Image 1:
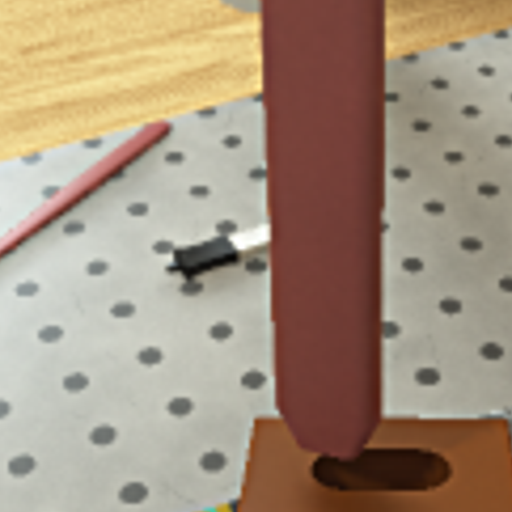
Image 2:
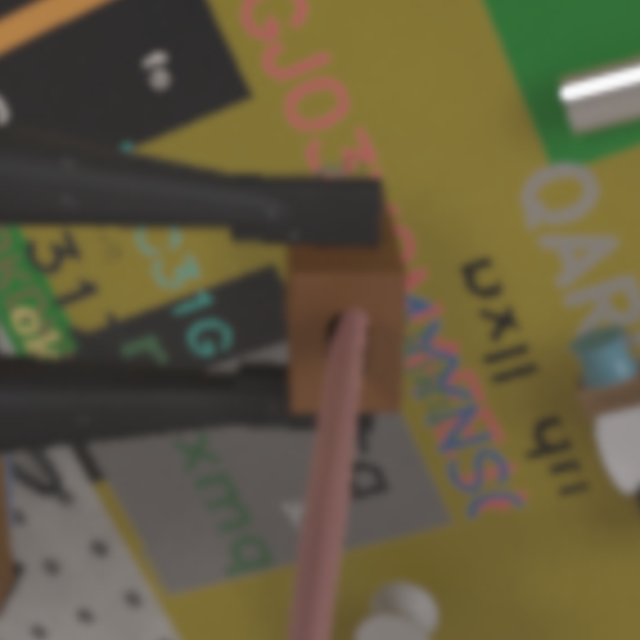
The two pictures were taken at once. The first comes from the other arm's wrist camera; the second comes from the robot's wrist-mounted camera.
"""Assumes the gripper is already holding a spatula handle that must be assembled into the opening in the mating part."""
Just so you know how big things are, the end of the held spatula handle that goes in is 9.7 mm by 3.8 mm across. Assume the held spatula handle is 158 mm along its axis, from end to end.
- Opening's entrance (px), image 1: [381, 469]
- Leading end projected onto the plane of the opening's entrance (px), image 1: [329, 468]
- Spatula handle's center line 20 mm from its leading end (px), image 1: [325, 246]
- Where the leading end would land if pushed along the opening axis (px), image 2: [348, 319]
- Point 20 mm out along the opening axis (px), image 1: [381, 260]
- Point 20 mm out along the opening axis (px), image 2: [355, 402]
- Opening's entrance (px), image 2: [347, 346]
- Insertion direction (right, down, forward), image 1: [0.00, 0.95, 0.32]
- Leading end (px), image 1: [329, 446]
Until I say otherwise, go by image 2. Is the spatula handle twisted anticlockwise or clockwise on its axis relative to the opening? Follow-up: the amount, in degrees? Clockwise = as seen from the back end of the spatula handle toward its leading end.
18.8° clockwise
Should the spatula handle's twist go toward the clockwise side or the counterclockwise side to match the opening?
counterclockwise
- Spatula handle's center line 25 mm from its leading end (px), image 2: [339, 397]
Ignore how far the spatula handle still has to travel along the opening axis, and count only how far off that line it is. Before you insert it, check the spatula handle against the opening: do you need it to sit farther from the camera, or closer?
Farther
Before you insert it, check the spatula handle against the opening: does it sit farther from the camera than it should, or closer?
Closer
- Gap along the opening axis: 2.2 mm
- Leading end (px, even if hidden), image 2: [348, 325]
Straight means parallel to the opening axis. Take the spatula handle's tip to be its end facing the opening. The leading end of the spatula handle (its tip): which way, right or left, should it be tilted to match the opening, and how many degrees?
Left, 6.1°
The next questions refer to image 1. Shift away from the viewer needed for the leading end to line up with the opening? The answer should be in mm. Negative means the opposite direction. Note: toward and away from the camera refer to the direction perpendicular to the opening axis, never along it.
-0.1
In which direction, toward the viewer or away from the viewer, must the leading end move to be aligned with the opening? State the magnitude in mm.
0.1 mm toward
